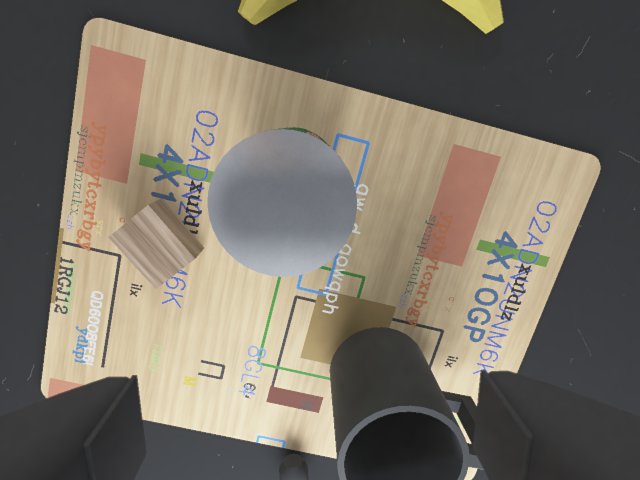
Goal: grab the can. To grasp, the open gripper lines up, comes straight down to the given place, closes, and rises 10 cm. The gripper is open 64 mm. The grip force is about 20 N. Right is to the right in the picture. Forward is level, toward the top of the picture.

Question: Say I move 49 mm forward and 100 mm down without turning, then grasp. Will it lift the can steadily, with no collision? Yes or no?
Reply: No

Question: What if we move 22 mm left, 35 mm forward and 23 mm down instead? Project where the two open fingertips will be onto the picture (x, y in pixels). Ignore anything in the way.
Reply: [61, 213] and [352, 211]

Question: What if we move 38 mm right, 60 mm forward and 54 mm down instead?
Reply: [332, 101] and [559, 101]

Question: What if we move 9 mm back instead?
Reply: [147, 455] and [472, 448]
